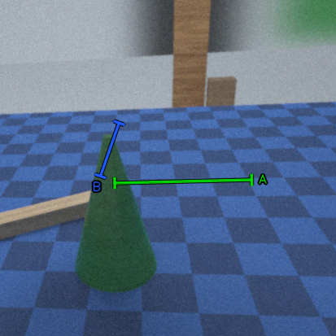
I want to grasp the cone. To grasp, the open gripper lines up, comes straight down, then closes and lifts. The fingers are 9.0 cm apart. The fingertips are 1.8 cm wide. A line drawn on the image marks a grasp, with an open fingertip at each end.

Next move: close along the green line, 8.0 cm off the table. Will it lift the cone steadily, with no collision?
No
